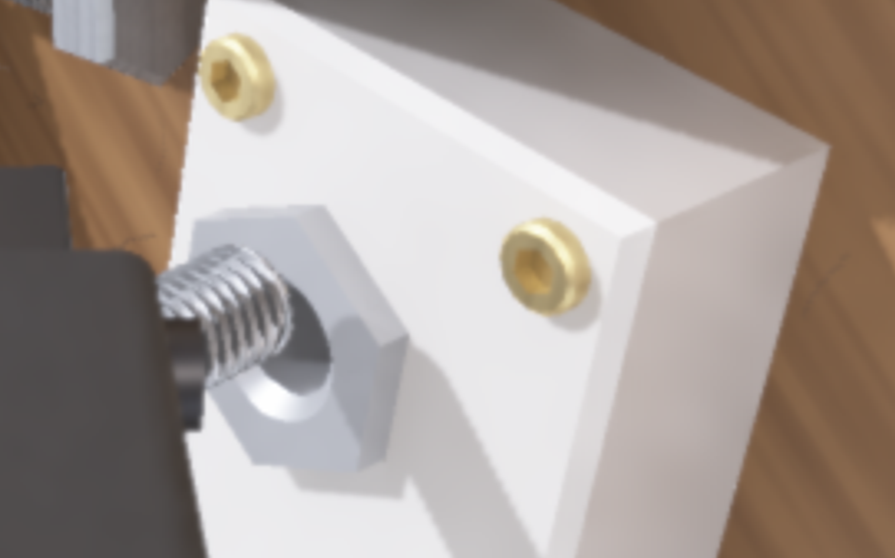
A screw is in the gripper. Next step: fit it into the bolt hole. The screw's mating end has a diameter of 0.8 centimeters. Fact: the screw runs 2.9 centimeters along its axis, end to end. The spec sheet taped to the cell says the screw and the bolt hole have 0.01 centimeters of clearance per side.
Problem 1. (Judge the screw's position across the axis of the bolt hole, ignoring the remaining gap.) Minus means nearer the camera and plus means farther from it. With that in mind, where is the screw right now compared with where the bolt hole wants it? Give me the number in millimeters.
-7 mm
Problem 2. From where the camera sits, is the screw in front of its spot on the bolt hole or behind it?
in front
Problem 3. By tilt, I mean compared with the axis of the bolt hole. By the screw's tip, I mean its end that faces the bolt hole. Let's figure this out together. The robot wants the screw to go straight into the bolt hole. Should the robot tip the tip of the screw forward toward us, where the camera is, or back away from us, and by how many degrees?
Forward toward us, 4 degrees.
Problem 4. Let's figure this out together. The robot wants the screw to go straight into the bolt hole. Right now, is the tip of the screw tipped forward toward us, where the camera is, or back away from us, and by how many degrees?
Back away from us, 4 degrees.
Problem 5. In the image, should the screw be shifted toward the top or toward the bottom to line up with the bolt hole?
Toward the bottom
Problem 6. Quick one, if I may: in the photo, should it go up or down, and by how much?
Down, 3 mm
